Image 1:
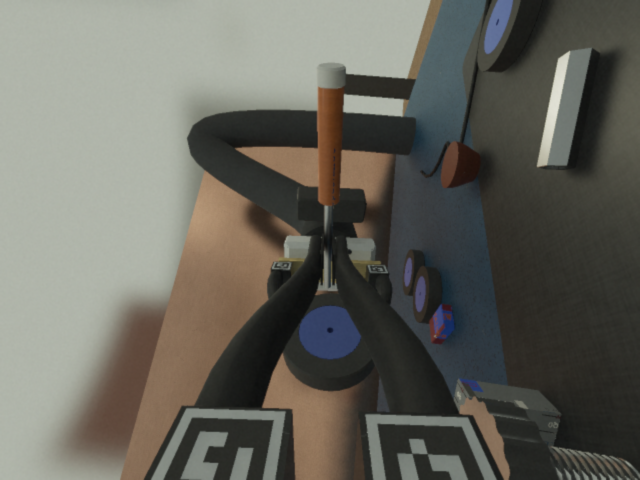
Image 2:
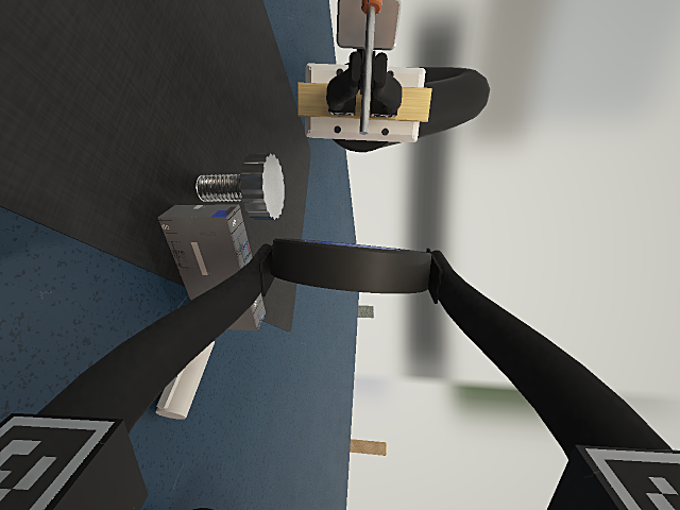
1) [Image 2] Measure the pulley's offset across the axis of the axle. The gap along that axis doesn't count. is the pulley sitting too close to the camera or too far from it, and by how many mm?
too close to the camera, 3.8 mm
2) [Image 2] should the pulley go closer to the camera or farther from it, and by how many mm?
farther from the camera, 3.8 mm
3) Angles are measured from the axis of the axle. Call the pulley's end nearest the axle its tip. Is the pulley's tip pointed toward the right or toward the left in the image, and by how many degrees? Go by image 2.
Toward the right, 2°
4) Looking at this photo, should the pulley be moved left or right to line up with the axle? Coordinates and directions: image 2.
It should be moved right.
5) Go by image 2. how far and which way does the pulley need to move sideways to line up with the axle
1.8 mm right
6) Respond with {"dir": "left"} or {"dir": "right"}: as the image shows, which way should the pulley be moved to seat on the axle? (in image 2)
{"dir": "right"}
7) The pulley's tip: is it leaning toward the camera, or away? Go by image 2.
toward
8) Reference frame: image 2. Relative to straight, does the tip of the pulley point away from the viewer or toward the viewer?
toward
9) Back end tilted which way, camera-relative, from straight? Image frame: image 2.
Away from the camera.
